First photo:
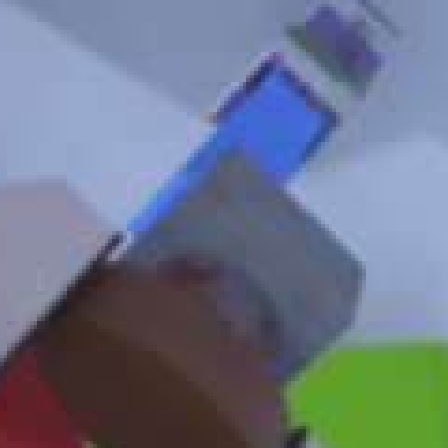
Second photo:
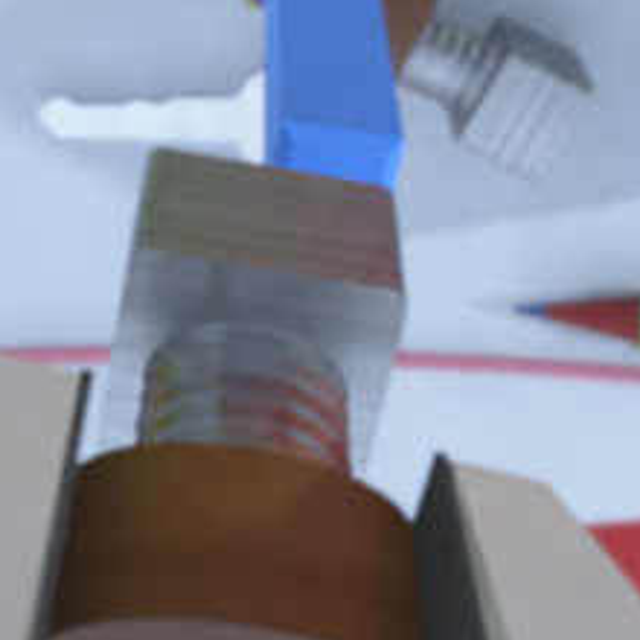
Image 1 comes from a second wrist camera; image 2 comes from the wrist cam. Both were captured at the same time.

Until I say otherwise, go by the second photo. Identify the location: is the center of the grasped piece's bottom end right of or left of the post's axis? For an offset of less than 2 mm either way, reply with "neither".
left
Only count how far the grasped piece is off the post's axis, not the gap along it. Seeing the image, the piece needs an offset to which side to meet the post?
The right
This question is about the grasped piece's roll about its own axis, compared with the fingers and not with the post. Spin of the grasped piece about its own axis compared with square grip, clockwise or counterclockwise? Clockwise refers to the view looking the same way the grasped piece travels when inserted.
counterclockwise
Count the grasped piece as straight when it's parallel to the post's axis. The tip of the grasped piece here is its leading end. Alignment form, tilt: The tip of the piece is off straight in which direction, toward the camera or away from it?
The tip is off straight by 2° toward the camera.
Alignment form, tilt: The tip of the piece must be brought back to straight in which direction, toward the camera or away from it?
The tip must be brought back 2° away from the camera.
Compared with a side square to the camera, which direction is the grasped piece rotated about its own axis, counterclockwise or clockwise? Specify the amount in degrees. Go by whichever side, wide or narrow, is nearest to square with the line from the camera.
8 degrees clockwise
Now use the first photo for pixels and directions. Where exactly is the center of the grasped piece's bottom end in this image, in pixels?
[239, 268]
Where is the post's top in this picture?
[188, 230]
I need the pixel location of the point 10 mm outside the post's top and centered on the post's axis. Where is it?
[167, 258]
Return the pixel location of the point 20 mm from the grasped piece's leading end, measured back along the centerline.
[205, 330]
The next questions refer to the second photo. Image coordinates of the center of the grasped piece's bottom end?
[251, 273]
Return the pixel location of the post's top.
[332, 191]
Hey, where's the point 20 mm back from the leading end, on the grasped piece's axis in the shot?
[243, 434]
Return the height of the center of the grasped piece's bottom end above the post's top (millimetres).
8
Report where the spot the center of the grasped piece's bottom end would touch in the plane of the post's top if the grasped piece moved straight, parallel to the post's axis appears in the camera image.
[252, 221]
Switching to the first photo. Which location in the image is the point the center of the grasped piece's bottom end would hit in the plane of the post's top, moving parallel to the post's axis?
[253, 245]
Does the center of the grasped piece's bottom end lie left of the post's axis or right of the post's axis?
right
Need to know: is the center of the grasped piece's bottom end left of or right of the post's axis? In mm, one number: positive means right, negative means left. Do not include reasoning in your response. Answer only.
6
